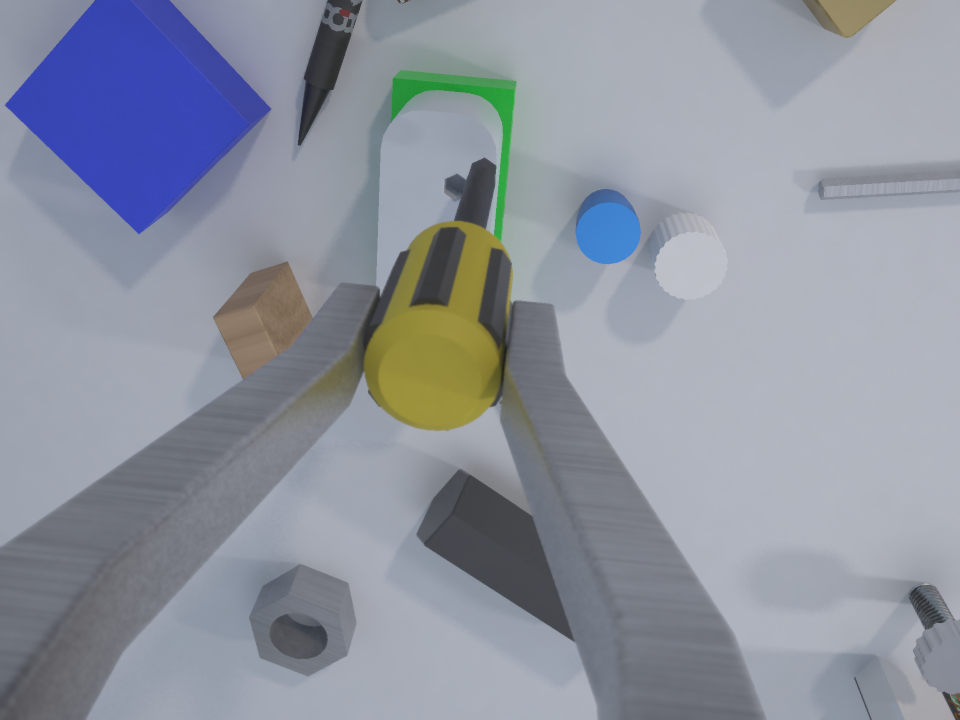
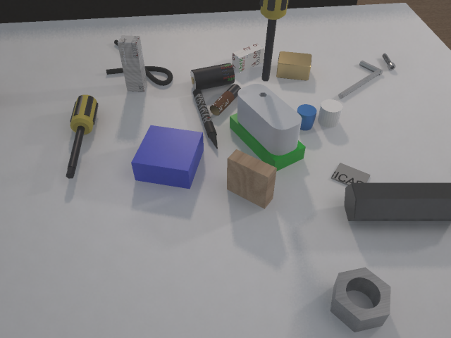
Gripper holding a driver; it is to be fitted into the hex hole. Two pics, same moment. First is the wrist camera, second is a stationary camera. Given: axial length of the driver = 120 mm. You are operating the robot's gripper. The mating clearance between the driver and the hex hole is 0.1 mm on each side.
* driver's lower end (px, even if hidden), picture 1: [483, 170]
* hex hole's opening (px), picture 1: [455, 187]
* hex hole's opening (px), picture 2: [263, 94]
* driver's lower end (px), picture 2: [265, 79]
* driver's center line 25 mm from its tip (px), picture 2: [267, 58]
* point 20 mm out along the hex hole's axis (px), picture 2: [264, 78]
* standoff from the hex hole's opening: 10.4 mm
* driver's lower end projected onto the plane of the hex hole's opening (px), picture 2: [264, 88]
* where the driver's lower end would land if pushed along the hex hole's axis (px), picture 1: [486, 161]
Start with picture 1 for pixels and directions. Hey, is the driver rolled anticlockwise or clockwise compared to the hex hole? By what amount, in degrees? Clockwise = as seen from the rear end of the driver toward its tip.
0°
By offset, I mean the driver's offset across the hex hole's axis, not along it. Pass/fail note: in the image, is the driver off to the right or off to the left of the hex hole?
Off to the right
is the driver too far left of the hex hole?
no
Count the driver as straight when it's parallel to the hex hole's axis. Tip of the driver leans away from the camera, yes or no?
No
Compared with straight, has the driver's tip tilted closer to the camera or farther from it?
Closer to the camera.
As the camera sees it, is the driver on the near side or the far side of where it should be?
the near side
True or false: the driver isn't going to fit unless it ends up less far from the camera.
False
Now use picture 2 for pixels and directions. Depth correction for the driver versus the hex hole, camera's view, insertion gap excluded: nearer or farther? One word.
nearer
